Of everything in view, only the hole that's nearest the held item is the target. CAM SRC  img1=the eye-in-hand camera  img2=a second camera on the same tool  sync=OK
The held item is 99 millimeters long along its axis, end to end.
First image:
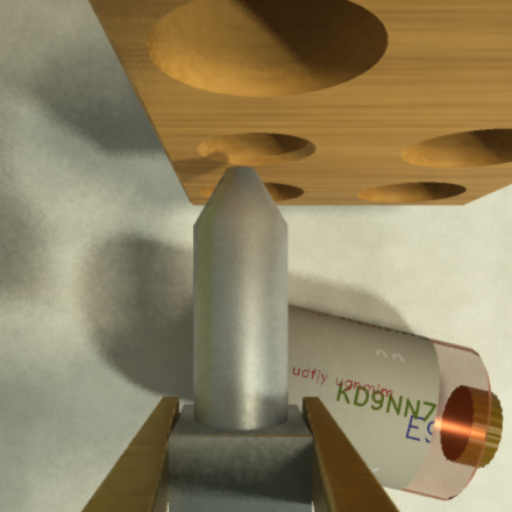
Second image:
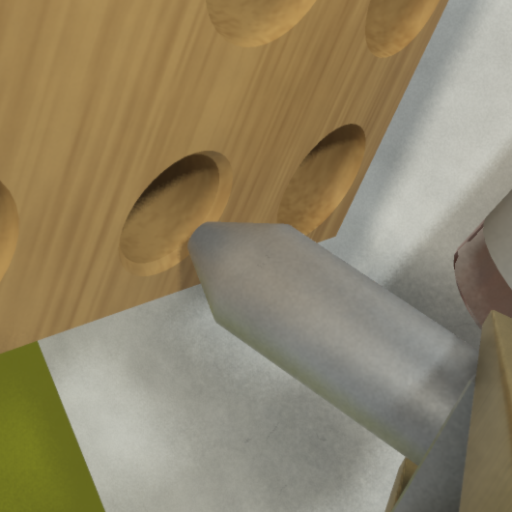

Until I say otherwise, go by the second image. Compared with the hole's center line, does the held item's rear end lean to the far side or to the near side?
Far side
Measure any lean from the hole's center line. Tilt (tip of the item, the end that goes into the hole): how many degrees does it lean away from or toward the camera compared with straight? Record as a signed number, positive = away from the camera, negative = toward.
-2°
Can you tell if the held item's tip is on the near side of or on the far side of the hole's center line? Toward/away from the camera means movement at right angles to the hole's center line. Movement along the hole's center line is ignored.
Far side
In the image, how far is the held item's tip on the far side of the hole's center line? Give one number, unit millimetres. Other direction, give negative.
6
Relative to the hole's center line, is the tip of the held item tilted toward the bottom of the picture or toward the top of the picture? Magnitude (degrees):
Down, 1°
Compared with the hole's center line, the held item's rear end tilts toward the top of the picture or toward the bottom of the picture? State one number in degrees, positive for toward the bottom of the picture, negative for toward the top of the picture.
-1
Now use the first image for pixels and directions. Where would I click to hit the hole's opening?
[256, 150]
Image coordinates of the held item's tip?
[240, 169]
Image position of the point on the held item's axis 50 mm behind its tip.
[240, 355]
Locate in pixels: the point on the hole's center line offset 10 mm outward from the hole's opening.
[256, 188]
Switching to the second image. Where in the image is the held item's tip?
[200, 236]
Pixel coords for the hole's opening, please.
[179, 214]
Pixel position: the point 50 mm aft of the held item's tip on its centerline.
[389, 366]
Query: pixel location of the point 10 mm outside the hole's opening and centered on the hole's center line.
[215, 240]
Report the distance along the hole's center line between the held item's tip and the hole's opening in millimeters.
4 mm
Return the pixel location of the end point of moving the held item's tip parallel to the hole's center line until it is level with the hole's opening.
[187, 227]
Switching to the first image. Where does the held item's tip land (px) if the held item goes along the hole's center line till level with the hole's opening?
[240, 154]
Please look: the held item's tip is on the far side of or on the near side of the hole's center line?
Far side
